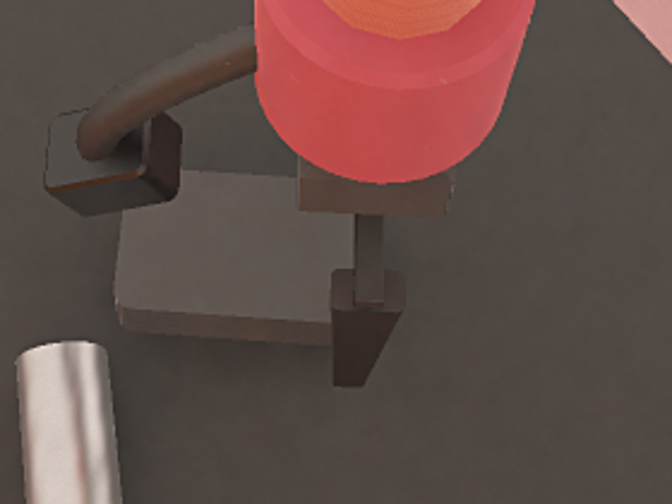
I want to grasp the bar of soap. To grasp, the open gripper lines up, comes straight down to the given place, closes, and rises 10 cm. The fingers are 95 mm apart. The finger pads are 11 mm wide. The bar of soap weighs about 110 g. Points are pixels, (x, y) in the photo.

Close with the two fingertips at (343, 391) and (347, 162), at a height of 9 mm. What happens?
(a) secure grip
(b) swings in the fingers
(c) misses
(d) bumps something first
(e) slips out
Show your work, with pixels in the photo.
Way in: clear.
The fingers overlap it by 17 mm from their tips.
Width at the pads: 57 mm
Once gripped, the pads press on it about 5° from head-on.
Weight: about 110 g
Center of mass: (237, 256), 43 mm horizontally from the middle of where it's gripped
The pads can hold that.
Answer: a
